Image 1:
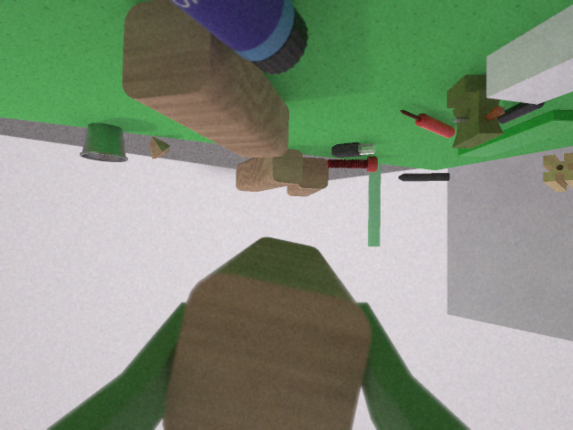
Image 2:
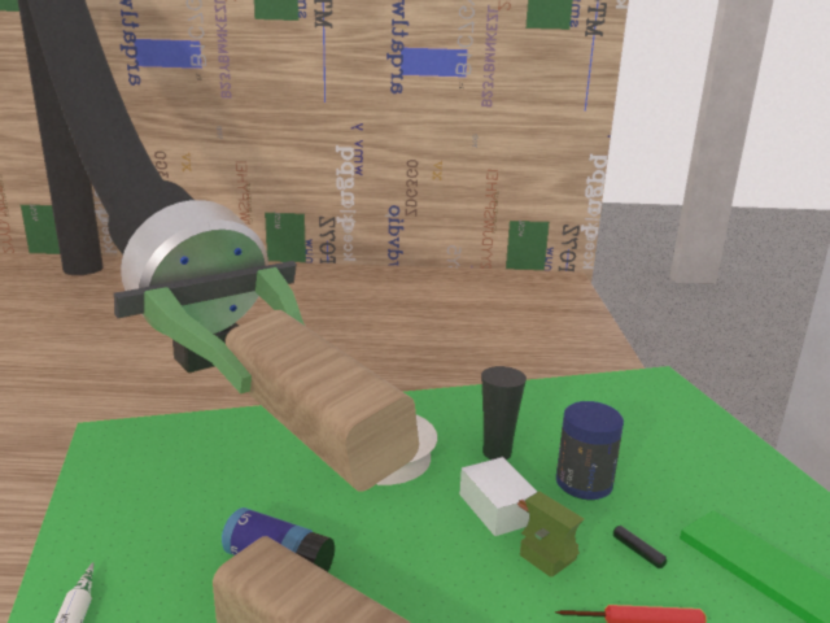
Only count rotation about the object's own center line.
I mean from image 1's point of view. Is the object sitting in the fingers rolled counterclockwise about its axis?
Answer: no
